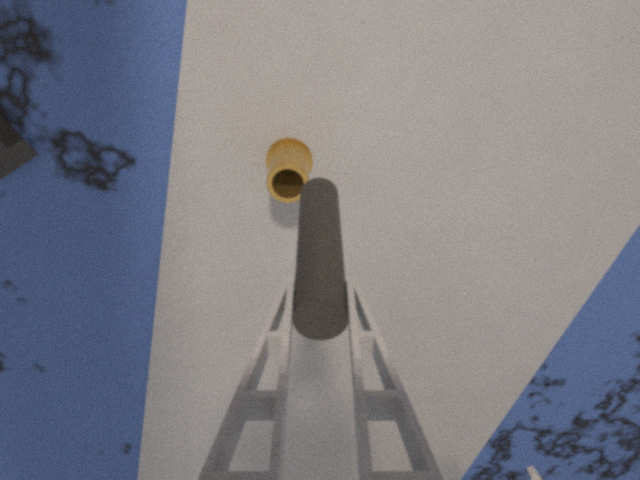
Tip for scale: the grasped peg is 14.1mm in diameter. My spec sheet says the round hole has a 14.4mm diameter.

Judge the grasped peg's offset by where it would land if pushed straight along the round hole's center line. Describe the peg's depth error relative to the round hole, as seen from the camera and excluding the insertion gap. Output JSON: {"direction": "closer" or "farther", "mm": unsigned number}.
{"direction": "closer", "mm": 11.8}
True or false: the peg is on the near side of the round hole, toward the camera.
True
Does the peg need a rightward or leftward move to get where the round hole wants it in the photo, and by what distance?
Leftward, 12.7 mm
